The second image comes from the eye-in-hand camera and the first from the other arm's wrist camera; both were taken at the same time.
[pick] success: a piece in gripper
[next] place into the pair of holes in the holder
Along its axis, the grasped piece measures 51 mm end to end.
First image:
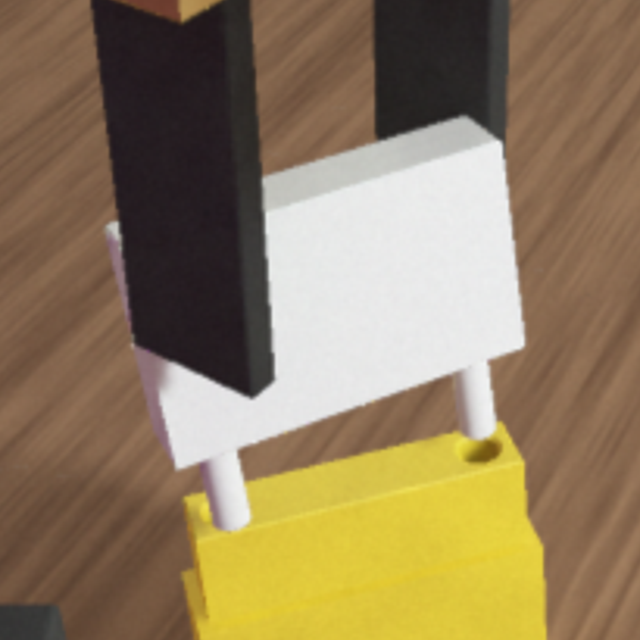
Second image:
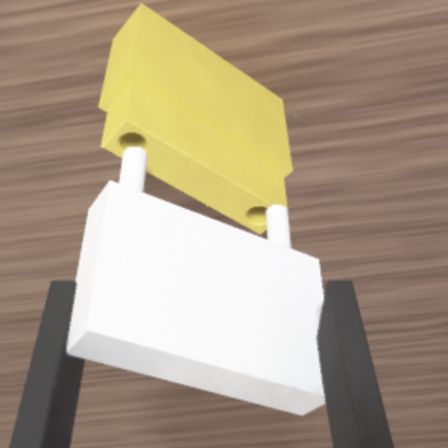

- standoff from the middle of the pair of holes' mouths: 0.38 cm

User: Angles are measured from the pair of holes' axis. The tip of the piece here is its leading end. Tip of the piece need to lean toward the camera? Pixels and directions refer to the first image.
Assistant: No

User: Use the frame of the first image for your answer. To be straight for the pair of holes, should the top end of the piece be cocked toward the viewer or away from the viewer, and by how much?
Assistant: Toward the viewer, 4°
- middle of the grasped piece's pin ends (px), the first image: (358, 475)
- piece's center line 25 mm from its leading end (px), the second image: (208, 266)
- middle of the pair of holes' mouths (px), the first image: (353, 478)

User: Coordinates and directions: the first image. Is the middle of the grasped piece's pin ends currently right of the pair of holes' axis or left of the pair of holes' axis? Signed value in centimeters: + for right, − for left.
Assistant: 0.07

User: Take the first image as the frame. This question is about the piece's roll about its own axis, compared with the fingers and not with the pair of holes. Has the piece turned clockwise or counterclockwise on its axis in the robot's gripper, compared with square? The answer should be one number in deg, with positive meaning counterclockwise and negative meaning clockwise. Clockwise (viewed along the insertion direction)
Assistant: -30
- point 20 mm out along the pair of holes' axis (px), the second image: (197, 240)
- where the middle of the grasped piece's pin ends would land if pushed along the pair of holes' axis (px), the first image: (360, 494)
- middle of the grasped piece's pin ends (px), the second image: (209, 183)
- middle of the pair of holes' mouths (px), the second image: (198, 182)
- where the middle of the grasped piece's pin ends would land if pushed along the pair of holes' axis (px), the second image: (209, 173)

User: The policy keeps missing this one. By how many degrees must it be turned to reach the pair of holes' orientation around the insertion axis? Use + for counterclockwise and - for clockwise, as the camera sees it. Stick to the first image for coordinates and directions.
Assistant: -8°

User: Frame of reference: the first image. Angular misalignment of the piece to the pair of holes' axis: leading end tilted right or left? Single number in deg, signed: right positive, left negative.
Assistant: 3

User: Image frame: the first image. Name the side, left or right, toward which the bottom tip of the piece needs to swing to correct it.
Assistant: left

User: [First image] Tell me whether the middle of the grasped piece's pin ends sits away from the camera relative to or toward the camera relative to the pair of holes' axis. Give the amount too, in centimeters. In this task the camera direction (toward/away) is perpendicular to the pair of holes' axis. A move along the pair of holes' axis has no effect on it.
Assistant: 0.42 cm toward

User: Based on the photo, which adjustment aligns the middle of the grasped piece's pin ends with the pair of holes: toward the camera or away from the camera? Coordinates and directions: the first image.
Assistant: away
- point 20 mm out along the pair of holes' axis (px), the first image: (343, 376)
